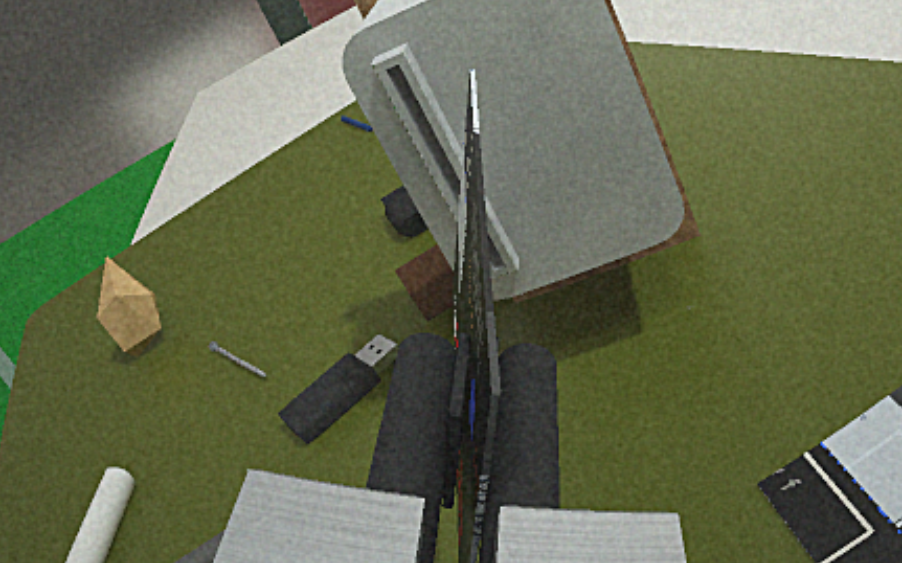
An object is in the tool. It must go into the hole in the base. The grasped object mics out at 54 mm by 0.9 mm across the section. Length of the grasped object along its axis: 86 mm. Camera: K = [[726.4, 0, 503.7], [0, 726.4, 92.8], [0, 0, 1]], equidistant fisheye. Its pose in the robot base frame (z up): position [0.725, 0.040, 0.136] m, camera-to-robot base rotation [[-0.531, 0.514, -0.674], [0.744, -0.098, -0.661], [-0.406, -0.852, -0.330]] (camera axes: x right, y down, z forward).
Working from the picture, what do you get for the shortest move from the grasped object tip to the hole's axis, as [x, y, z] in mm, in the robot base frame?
[2.2, -3.2, 0.1]

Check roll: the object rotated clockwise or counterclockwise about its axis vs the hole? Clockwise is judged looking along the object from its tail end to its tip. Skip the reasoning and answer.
clockwise

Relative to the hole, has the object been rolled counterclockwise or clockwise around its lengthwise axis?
clockwise

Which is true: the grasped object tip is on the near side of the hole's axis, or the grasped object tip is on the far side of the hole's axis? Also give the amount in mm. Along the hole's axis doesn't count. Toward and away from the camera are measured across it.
near side, 2.1 mm

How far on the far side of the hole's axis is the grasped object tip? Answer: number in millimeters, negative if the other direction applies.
-2.1

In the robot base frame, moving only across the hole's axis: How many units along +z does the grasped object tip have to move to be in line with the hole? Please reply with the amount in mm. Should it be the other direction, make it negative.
0.1

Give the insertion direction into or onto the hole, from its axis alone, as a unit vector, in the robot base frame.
[-0.82, -0.57, 0.00]
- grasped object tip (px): [462, 185]
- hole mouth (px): [449, 174]
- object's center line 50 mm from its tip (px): [468, 345]
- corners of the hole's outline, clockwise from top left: [385, 69], [398, 64], [506, 266], [494, 270]
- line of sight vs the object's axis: 30 degrees
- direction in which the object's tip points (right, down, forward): [-0.07, -0.39, 0.92]
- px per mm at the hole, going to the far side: 3.9
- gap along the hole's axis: 7.7 mm
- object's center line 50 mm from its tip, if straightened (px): [442, 338]
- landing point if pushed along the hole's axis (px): [464, 168]
